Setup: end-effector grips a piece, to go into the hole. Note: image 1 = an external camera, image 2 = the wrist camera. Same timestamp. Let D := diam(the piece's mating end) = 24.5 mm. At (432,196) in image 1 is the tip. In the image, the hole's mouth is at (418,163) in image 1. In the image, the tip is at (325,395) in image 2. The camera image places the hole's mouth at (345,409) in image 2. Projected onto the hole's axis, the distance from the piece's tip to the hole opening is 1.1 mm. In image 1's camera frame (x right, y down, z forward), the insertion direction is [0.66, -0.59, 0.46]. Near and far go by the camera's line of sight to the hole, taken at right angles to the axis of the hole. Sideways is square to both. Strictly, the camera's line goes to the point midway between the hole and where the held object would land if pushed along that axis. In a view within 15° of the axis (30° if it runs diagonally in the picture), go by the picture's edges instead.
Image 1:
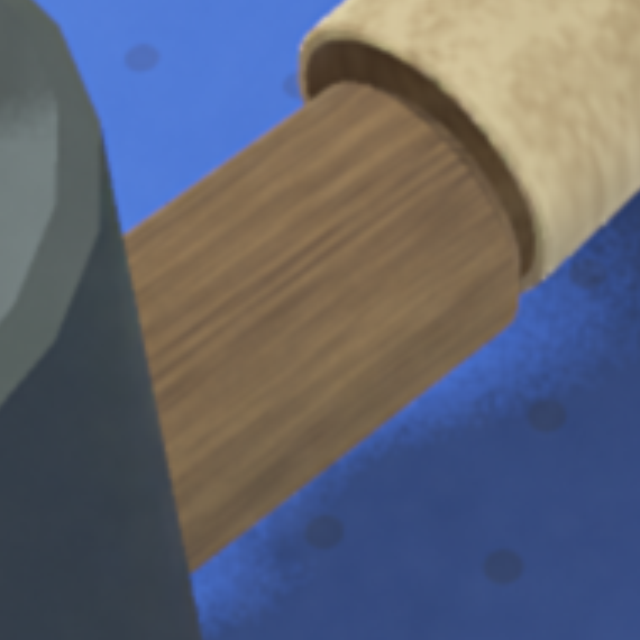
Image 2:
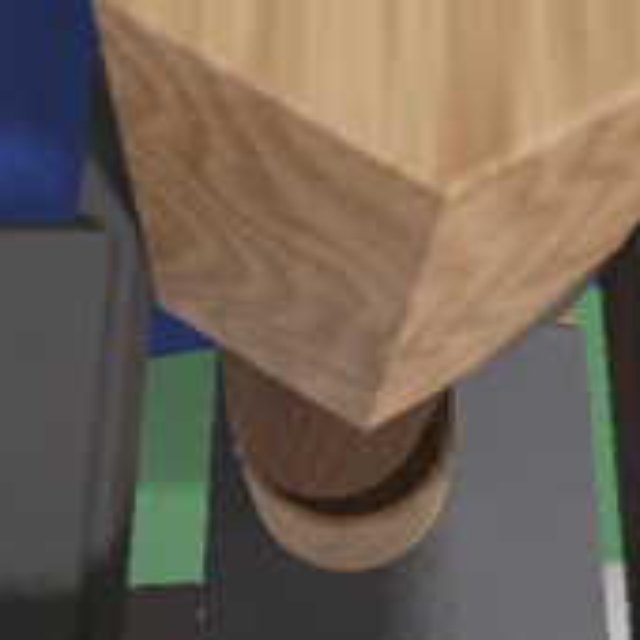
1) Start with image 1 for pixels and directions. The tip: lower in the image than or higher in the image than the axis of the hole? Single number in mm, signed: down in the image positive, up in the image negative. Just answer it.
2.8

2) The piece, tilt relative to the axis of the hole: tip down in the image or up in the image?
Down

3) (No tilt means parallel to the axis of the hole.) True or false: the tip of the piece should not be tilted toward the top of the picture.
False
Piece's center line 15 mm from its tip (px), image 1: (297,297)
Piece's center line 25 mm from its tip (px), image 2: (336,344)
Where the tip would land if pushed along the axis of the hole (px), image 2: (326,398)
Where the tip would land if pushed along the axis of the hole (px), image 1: (441,188)
